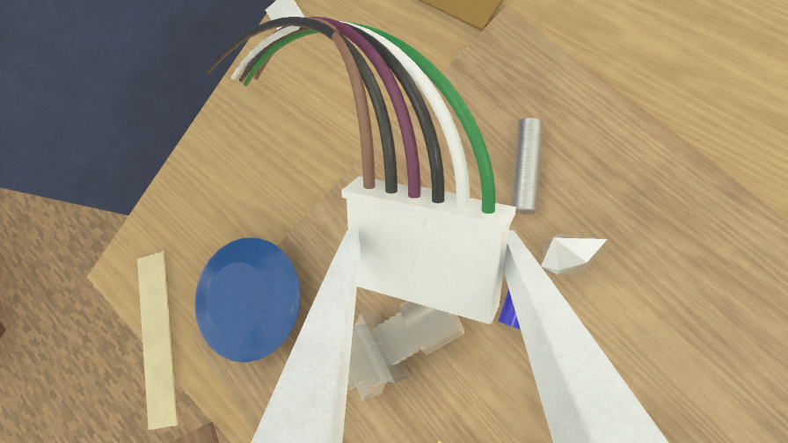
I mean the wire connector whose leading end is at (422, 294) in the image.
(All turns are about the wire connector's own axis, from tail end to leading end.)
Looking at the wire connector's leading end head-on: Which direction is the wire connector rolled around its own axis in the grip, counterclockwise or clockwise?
counterclockwise
